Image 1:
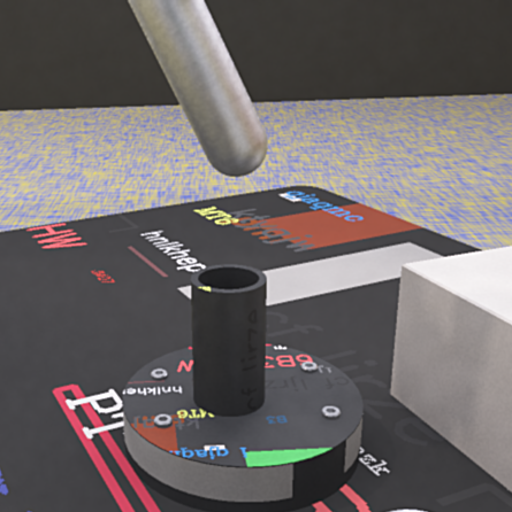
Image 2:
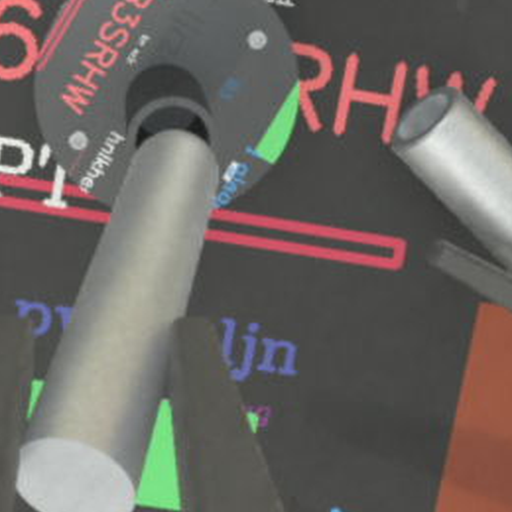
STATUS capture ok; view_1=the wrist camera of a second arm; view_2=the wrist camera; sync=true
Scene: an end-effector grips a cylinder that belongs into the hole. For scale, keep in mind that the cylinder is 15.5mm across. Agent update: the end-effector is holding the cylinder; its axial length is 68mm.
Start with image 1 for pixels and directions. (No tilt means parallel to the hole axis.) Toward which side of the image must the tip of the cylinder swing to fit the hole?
Left
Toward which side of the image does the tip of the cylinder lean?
Right
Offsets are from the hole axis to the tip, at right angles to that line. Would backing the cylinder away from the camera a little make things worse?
Yes
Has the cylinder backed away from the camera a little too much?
Yes
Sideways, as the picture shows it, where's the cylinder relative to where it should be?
Too far right
